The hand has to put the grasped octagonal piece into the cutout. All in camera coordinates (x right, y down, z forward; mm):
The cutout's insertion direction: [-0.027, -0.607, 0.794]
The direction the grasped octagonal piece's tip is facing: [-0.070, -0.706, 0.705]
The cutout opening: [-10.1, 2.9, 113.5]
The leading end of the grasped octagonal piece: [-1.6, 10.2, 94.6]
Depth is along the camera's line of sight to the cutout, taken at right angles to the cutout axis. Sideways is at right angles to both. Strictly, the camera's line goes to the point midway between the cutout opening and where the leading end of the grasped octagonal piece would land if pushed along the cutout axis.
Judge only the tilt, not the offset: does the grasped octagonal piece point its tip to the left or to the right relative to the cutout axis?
left
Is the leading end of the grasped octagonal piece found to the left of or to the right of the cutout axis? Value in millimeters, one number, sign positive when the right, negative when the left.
8
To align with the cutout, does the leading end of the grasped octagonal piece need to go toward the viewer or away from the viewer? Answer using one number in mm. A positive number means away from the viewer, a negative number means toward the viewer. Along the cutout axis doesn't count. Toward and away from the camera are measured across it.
6
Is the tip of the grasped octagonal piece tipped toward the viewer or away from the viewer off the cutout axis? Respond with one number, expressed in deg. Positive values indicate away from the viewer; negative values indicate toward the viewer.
-8
